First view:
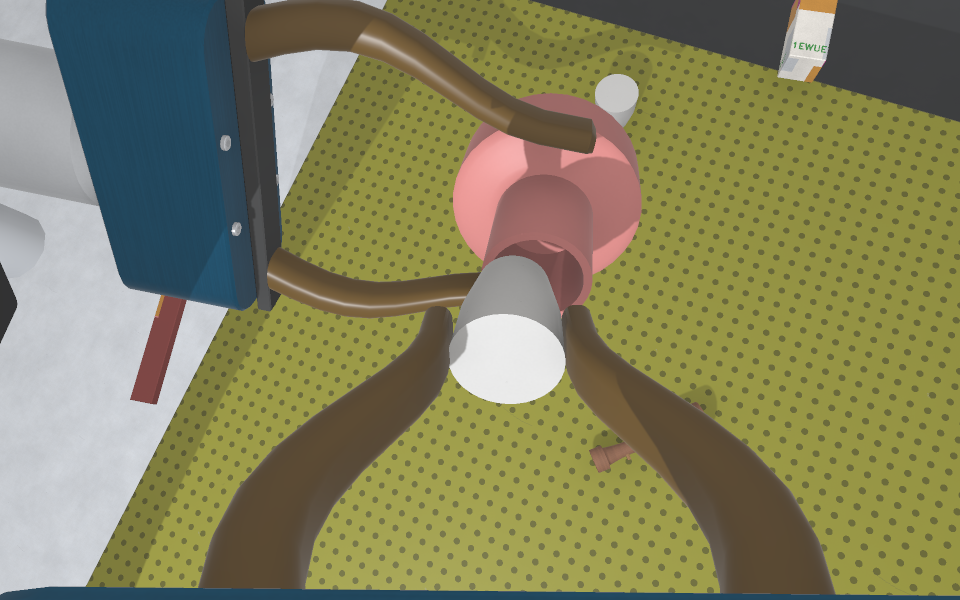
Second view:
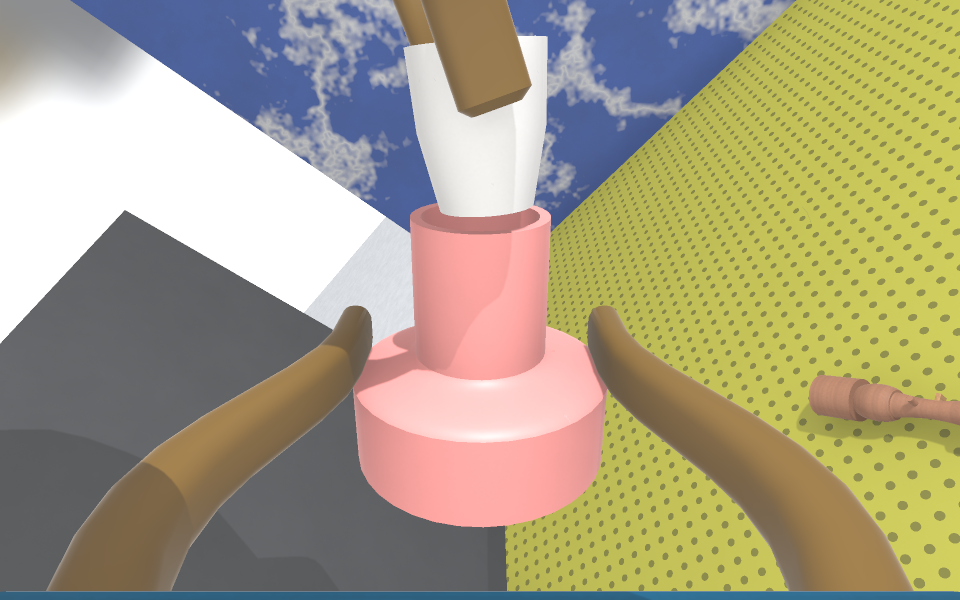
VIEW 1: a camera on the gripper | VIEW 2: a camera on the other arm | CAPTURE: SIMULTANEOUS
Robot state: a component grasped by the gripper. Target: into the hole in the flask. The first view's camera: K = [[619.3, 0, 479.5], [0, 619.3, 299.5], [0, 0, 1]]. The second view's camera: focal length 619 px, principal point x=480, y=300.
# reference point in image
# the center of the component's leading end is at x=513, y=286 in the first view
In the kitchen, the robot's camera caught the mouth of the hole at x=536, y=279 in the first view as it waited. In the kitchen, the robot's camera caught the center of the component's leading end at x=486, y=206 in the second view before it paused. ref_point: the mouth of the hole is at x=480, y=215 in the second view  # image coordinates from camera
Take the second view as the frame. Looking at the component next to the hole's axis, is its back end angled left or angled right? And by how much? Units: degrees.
4° left
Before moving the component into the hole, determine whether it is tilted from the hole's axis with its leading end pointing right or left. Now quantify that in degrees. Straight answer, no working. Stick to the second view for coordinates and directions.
4° right
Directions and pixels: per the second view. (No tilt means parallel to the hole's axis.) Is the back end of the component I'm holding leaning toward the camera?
No.
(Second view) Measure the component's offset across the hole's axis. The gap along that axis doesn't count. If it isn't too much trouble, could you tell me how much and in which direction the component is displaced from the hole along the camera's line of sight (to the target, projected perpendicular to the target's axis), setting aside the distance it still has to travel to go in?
6.7 mm toward the camera
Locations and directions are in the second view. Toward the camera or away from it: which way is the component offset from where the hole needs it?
Toward
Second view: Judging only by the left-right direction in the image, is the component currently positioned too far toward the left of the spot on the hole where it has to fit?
No
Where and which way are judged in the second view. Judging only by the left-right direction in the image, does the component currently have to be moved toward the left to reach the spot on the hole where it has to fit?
Yes
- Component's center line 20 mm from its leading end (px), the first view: x=509, y=323
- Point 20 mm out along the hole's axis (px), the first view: x=530, y=319
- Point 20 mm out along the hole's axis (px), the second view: x=480, y=134
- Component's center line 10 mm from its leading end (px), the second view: x=483, y=164
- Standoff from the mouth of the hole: 3.8 mm
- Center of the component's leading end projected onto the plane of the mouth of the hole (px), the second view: x=486, y=221
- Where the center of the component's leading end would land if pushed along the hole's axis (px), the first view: x=514, y=279
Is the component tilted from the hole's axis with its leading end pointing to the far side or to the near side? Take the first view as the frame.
Far side
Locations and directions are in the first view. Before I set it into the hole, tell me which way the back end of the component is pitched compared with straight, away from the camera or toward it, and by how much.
Toward the camera by 4°
